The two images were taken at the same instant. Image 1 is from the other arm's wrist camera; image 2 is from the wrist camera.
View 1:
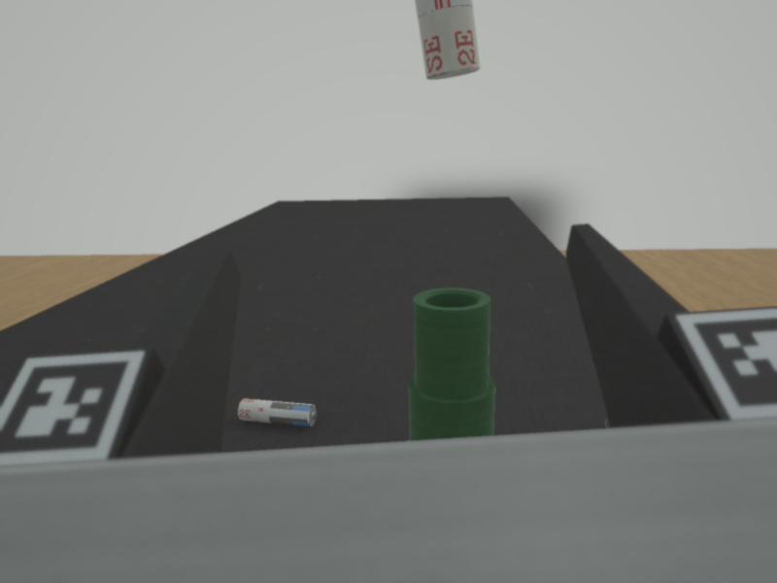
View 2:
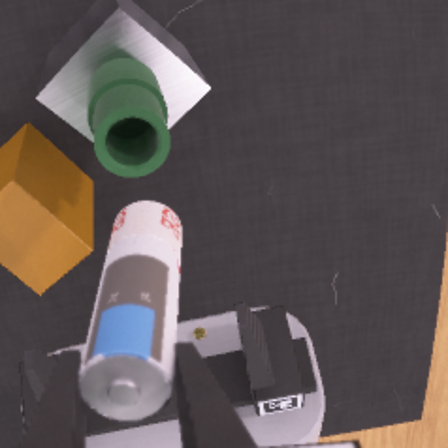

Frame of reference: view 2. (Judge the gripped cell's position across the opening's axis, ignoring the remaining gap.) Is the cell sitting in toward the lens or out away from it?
in

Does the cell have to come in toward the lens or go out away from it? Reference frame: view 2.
out

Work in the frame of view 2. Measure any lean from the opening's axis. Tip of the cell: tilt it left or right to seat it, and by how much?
Left by 8°
